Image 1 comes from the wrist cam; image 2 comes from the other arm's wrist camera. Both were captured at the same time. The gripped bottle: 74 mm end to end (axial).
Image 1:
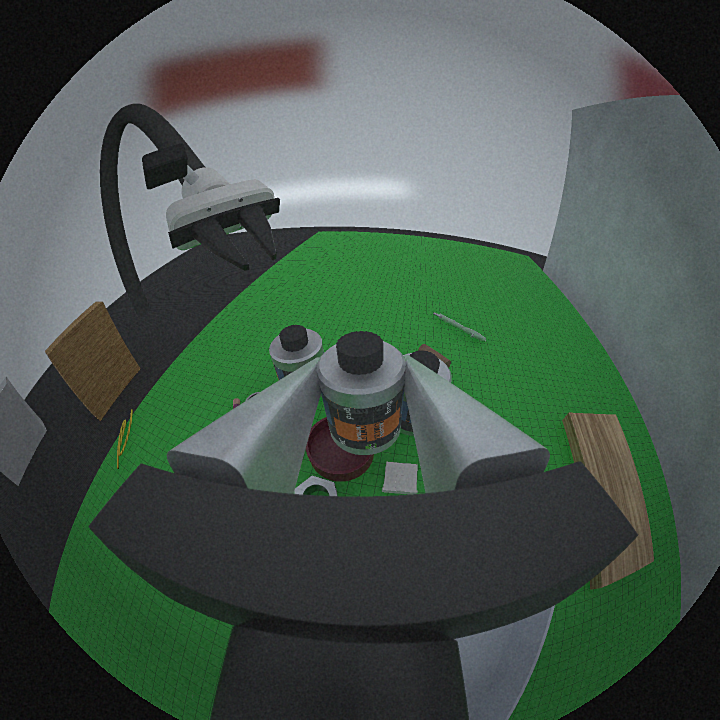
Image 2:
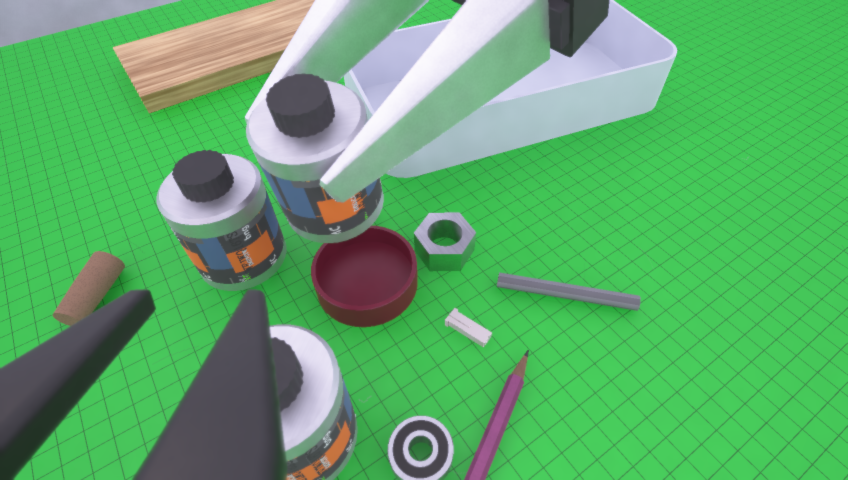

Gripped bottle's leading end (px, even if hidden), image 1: (365, 426)
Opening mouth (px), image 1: (339, 442)
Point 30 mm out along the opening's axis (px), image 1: (335, 422)
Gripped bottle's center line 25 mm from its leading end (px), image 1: (363, 403)
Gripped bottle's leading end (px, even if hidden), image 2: (335, 204)
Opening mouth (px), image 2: (364, 264)
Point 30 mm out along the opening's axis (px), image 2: (357, 229)
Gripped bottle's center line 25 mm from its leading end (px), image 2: (324, 173)
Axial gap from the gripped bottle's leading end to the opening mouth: 29.8 mm
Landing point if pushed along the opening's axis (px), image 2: (343, 240)
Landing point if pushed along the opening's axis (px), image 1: (365, 445)
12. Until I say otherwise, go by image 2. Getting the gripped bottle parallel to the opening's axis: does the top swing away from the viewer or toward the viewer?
Away
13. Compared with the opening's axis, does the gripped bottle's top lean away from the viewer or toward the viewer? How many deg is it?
5 deg toward
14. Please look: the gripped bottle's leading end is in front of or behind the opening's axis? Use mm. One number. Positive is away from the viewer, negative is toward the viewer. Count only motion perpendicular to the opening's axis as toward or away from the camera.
20.6
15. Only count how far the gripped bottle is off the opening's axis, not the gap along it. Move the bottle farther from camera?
No
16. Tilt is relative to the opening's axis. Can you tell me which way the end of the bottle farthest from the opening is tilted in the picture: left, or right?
Left
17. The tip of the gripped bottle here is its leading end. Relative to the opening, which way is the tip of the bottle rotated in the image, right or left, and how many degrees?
Right, 4 degrees
